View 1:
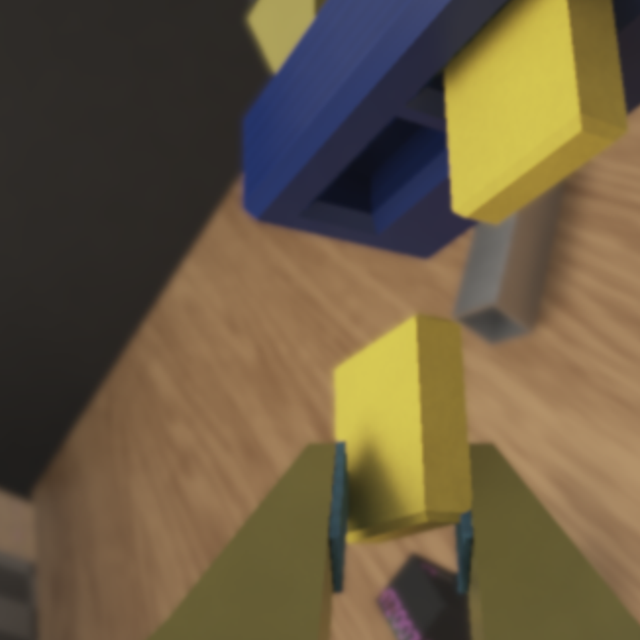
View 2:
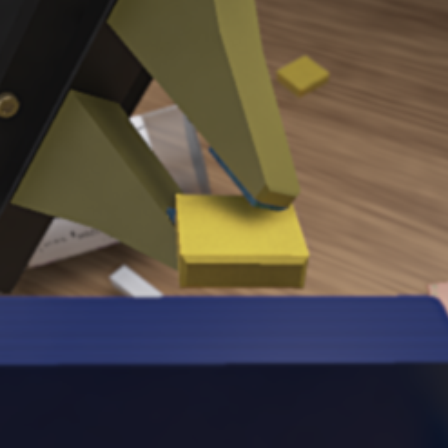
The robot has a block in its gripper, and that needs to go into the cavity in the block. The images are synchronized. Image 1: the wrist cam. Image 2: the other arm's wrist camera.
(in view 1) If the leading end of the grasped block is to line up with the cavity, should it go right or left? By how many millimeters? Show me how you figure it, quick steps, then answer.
Leading end at (393, 341), cavity at (385, 183)
Gap along the axis ≈ 23.5 mm
Pushed straight in, it lands at (386, 170)
Its miss has a component of 2.2 px right
Scale that way ≈ 7.62 px/mm
Offset = 2.2 / 7.62 = 0.3 mm
Final answer: left, 0.3 mm

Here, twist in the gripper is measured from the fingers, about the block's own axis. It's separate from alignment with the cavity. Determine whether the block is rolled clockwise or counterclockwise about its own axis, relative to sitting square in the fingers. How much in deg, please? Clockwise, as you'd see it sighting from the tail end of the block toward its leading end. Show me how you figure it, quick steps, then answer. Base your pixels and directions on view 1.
Across its leading end, its midline runs from (378, 338) to (408, 343)
Square in the fingers, that would run from (376, 341) to (410, 340)
So it's rolled about 30° clockwise
Final answer: clockwise, 30 degrees

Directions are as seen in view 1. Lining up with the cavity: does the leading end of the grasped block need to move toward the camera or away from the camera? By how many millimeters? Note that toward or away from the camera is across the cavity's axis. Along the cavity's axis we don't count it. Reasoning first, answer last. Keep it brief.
View 1: leading end at (393, 341), cavity at (385, 183)
View 2: leading end at (244, 275), cavity at (280, 371)
Let g be the gap along the axis, d the offset away from view 1's camera, and s the offset to the right in view 1
s ≈ 0.3 mm
In view 1 it looks 18.8 mm out along the axis: 0.86 g + 0.5 d = 18.8
In view 2 it looks 16.1 mm out along the axis: 0.62 g - 0.57 d - 0.54 s = 16.1
Solving: g = 23.6 mm, d = -2.9 mm
Final answer: away, 2.9 mm
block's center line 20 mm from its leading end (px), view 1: (400, 504)
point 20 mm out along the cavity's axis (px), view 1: (390, 323)
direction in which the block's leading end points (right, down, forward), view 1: [-0.04, -0.96, 0.28]
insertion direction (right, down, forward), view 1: [-0.04, -0.96, 0.28]
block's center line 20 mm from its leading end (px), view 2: (232, 217)
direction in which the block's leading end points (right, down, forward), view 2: [0.02, 0.64, -0.77]
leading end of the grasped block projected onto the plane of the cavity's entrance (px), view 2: (261, 363)
